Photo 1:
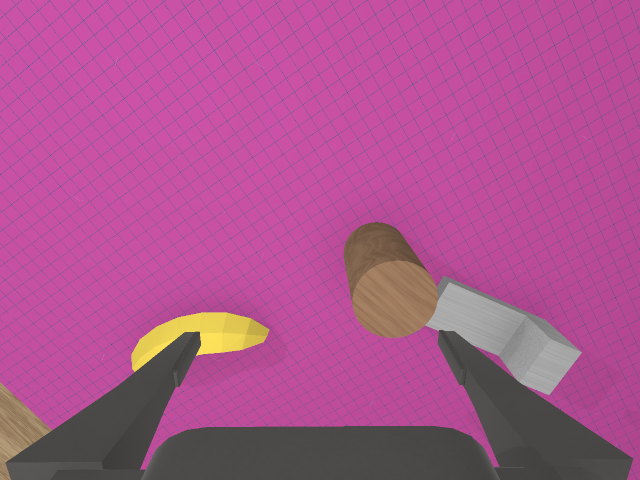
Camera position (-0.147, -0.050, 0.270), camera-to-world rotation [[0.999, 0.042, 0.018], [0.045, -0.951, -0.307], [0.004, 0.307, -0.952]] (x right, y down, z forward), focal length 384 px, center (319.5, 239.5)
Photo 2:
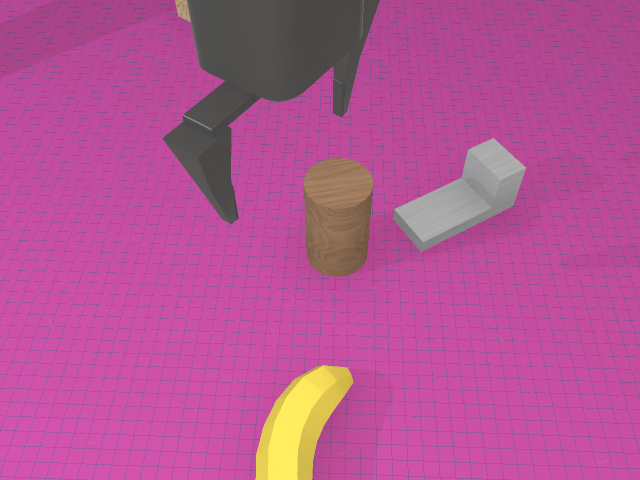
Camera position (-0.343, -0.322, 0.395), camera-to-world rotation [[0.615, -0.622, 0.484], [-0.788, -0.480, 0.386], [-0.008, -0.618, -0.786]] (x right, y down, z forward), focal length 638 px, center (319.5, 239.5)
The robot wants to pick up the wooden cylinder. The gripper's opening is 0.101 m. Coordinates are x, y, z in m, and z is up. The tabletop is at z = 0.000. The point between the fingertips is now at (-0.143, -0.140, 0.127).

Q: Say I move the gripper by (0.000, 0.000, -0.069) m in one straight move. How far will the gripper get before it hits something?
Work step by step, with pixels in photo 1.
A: Path of the gripper's tip: (319, 337) to (319, 273)
Height above the table: 0.127 m to 0.057 m
After 0.049 m, a finger hits the wooden cylinder at (411, 292).
Answer: About 0.049 m

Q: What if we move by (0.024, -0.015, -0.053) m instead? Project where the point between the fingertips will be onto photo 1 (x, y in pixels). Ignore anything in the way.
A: (359, 310)

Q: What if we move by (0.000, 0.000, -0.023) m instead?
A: (319, 310)

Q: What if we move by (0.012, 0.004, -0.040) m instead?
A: (342, 289)

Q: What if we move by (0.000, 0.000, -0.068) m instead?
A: (319, 274)
